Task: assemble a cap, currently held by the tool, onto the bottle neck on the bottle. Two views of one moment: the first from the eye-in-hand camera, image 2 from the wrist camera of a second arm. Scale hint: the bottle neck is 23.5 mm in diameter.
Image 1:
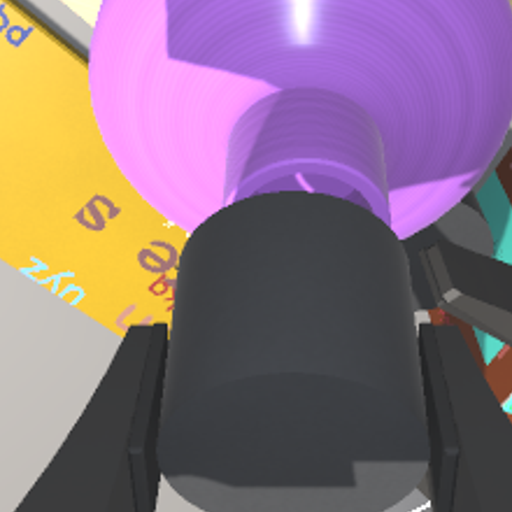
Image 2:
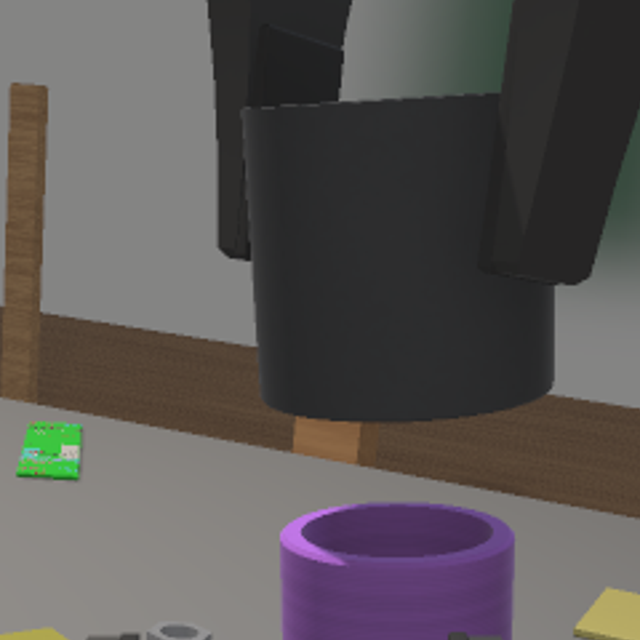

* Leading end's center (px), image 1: (293, 278)
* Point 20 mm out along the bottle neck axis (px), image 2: (397, 328)
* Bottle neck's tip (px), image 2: (396, 530)
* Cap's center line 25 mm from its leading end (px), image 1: (293, 442)

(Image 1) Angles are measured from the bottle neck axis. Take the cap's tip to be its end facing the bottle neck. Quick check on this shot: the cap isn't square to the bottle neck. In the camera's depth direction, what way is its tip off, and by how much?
Toward the camera, 3°

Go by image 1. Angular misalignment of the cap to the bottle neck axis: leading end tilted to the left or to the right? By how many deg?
0°
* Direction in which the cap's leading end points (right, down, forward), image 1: [0.01, -0.72, 0.69]
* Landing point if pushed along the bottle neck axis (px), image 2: (404, 520)
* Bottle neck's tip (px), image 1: (306, 230)

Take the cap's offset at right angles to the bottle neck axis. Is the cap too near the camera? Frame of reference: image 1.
Yes

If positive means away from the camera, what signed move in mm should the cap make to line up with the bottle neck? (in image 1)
+3.3 mm
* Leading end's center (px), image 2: (405, 389)
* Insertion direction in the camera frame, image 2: [0.03, 0.95, 0.32]
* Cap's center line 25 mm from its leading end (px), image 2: (398, 124)
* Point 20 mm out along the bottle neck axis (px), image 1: (307, 333)
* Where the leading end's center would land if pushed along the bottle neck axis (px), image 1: (293, 211)
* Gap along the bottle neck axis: 13.5 mm

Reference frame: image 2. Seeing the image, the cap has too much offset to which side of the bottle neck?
The right

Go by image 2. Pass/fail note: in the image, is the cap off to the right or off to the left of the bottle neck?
Off to the right
